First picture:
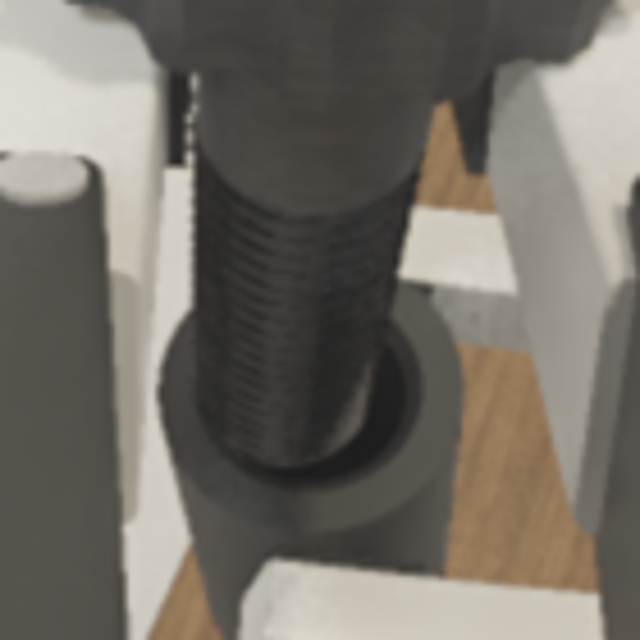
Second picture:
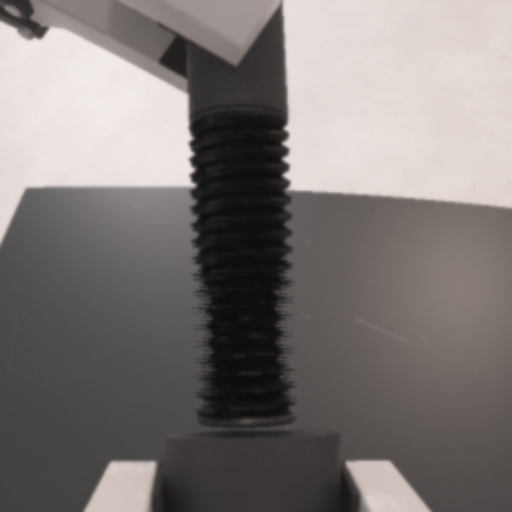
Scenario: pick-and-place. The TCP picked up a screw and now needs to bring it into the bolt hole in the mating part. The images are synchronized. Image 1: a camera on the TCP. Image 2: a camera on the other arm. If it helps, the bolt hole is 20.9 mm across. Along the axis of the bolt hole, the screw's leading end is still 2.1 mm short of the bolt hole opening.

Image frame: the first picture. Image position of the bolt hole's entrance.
(310, 387)
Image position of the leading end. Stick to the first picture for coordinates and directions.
(281, 385)
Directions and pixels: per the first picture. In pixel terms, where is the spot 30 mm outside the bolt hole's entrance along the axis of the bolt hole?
(301, 263)
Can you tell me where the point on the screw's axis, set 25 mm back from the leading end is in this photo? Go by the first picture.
(293, 285)
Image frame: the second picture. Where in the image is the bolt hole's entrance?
(251, 433)
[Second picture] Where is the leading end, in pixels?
(246, 421)
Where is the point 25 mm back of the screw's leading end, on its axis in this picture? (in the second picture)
(243, 290)
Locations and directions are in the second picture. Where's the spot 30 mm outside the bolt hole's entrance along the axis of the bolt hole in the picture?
(248, 274)
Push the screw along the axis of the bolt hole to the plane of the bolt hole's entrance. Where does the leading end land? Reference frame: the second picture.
(246, 433)
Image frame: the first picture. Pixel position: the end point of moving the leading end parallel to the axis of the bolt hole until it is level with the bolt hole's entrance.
(282, 393)
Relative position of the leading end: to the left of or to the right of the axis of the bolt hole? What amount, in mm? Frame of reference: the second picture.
1 mm left
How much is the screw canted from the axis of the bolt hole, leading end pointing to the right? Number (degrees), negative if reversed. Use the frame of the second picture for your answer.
0
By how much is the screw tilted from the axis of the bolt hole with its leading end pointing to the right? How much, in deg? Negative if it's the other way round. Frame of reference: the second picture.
0
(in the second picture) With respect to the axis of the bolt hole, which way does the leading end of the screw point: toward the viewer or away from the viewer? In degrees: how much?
5 degrees away
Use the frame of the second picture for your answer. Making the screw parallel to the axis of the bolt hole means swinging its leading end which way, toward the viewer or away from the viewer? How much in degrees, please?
5 degrees toward
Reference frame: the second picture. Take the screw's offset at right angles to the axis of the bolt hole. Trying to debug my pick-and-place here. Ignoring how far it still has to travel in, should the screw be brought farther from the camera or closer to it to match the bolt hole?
Closer
